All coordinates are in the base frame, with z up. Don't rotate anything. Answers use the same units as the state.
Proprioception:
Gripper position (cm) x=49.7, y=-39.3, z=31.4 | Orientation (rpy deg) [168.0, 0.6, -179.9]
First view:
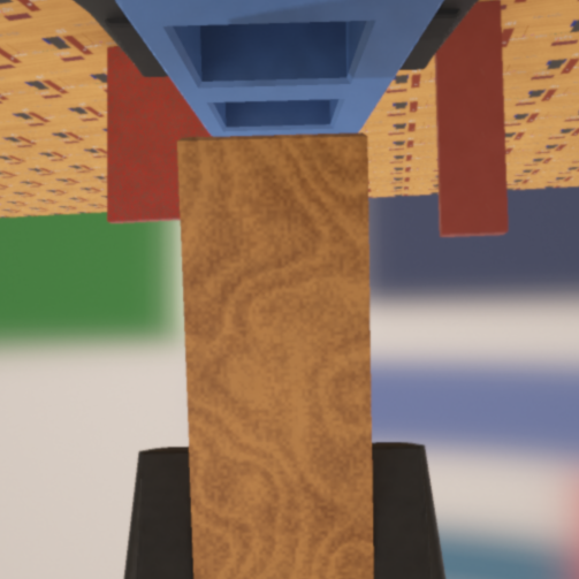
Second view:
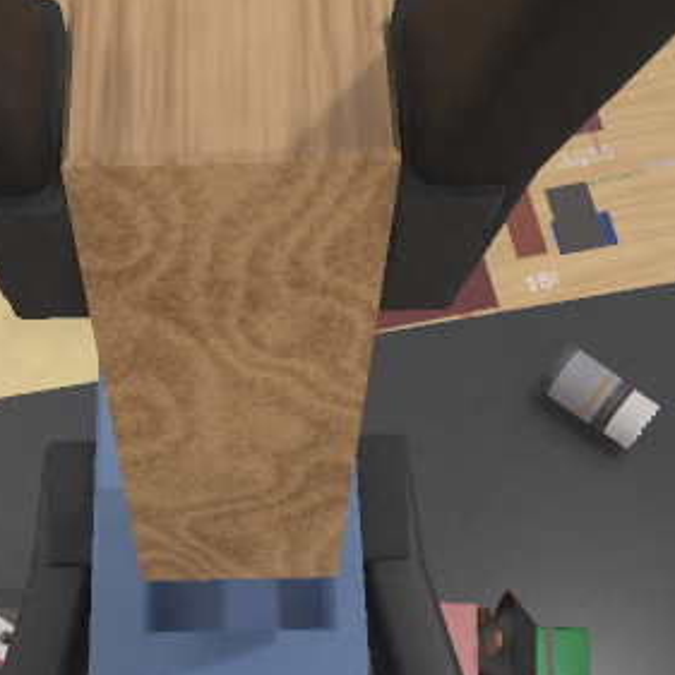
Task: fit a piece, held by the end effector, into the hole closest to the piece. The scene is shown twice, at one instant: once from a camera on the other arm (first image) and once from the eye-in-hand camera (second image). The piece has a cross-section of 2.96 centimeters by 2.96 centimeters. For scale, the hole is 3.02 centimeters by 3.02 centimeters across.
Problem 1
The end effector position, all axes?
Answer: x=49.7, y=-39.3, z=31.4
